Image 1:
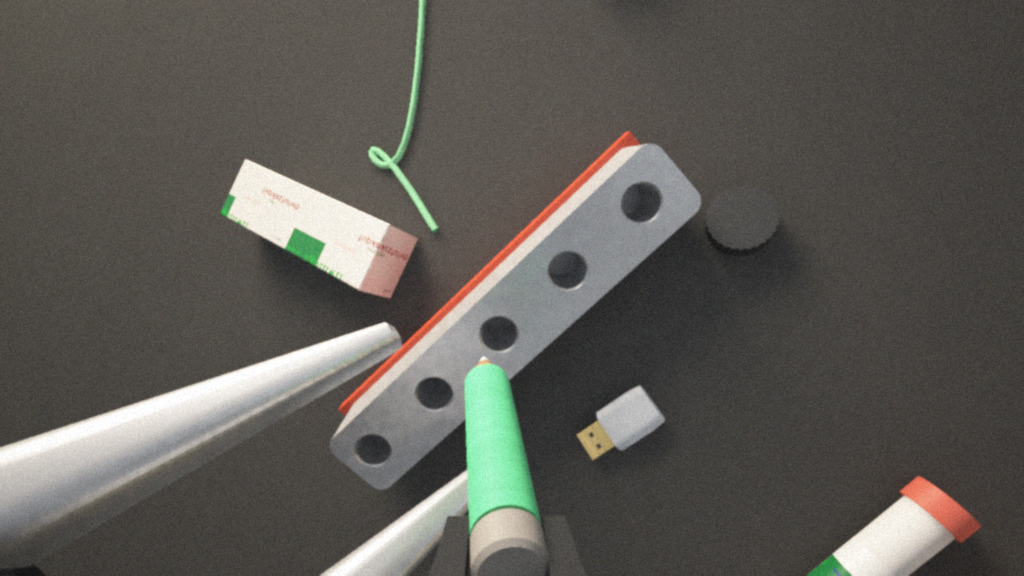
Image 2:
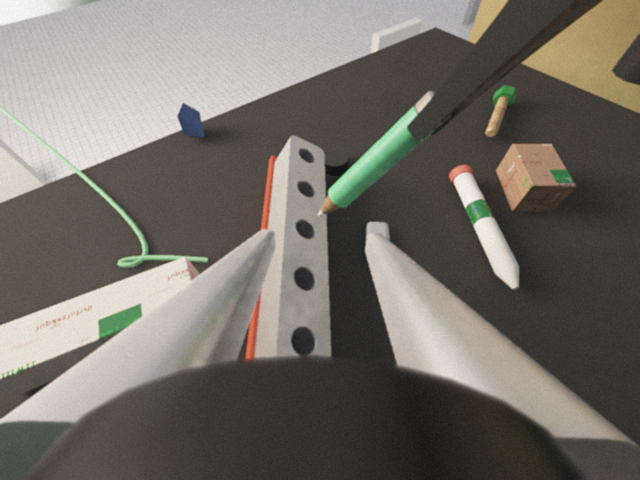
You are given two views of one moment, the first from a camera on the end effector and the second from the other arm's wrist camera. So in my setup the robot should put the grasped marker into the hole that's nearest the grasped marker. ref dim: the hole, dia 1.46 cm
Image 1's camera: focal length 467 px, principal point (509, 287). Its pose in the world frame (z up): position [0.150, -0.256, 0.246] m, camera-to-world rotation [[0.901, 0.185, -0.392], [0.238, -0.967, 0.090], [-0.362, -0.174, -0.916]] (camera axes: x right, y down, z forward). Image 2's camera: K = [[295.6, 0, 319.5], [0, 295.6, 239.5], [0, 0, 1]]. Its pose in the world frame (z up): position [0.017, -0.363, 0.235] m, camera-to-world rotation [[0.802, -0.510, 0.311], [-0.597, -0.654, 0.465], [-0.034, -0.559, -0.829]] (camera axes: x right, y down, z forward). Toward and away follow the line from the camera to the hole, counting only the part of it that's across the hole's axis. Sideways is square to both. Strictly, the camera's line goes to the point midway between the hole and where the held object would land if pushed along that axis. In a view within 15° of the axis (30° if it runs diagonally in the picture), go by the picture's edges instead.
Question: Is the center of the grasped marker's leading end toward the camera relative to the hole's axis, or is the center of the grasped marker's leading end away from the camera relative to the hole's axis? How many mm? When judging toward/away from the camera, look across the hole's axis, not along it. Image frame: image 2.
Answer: toward, 5.5 mm
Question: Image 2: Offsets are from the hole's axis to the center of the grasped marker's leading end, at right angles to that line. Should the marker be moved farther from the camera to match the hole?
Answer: Yes
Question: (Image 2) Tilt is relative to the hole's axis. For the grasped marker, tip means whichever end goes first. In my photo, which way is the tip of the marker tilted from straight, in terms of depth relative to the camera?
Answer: Toward the camera
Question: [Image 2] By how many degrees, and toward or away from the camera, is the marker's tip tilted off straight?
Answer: 4.5 degrees, toward the camera.
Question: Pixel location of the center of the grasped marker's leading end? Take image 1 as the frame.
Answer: (483, 358)
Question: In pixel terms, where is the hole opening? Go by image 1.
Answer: (499, 334)
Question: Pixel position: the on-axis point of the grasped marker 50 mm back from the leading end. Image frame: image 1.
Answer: (494, 442)
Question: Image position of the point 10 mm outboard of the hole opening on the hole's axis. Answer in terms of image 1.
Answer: (498, 343)
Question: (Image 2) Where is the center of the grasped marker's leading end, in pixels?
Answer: (318, 215)
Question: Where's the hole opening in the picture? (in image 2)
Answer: (305, 229)
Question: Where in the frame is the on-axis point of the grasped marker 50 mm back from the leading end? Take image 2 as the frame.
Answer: (376, 162)
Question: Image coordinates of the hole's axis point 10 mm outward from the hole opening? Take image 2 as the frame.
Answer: (313, 221)
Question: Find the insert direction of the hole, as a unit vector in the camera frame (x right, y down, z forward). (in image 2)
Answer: [-0.52, 0.48, 0.70]
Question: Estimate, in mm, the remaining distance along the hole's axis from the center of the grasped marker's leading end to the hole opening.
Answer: 22.0 mm
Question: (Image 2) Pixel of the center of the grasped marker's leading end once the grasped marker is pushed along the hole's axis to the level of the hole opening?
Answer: (301, 233)
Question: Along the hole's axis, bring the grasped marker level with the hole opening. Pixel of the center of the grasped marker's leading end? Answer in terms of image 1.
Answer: (485, 337)
